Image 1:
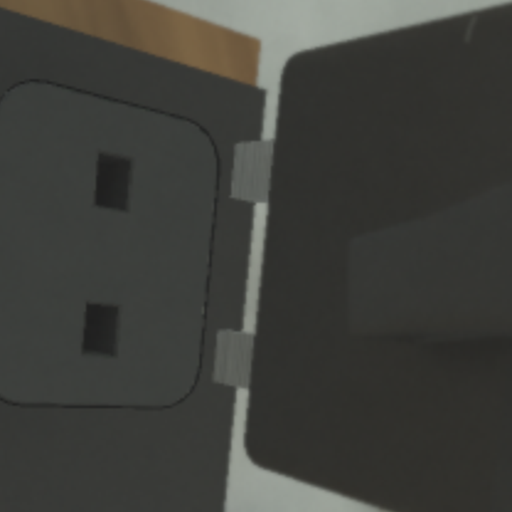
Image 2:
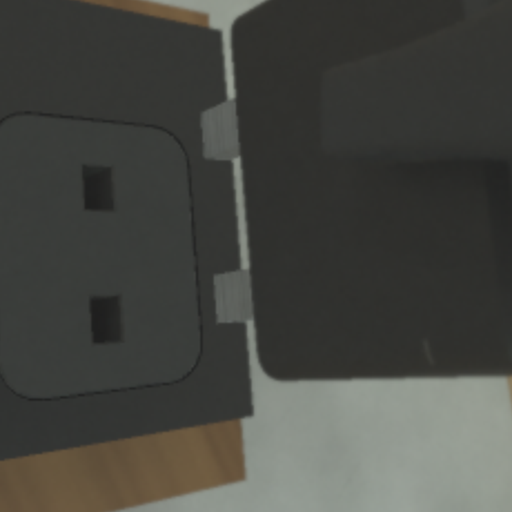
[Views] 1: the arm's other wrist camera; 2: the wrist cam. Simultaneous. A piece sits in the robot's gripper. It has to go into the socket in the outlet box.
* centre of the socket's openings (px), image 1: (107, 256)
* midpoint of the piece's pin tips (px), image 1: (235, 265)
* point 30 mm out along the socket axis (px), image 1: (217, 262)
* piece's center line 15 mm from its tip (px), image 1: (312, 270)
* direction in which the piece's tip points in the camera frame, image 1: [-0.65, -0.15, 0.75]
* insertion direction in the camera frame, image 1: [-0.65, -0.15, 0.75]
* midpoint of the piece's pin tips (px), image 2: (219, 217)
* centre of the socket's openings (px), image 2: (103, 252)
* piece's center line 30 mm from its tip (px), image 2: (377, 171)
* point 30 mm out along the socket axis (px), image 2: (202, 223)
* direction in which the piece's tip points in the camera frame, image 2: [-0.65, 0.16, 0.75]
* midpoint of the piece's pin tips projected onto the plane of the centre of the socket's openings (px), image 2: (103, 251)
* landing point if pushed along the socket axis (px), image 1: (107, 258)
